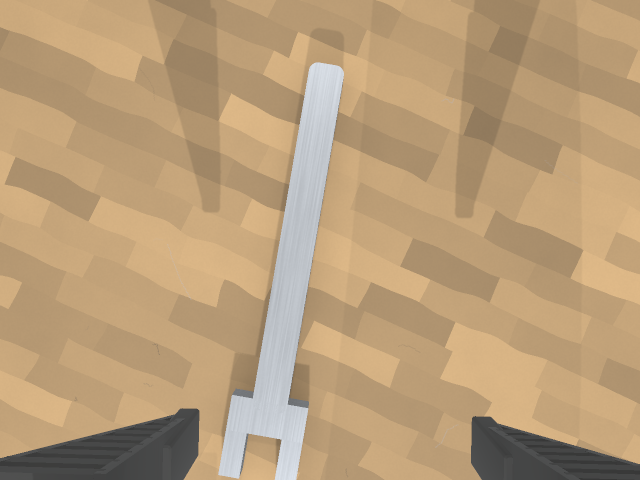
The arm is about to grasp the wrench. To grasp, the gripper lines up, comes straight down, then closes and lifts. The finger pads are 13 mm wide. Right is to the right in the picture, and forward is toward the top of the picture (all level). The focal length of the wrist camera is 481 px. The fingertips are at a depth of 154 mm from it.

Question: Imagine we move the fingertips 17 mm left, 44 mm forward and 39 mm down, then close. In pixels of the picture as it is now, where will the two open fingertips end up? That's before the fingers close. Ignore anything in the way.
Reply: (183, 285) and (399, 290)

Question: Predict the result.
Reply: It's held firmly, and lifts cleanly.

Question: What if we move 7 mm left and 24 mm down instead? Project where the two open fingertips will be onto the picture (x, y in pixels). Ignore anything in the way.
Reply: (196, 407) and (431, 413)

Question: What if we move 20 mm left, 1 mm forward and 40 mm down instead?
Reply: (175, 390) and (391, 396)

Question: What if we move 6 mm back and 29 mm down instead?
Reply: (219, 417) and (448, 424)

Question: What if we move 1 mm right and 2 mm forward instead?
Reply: (203, 427) and (474, 434)
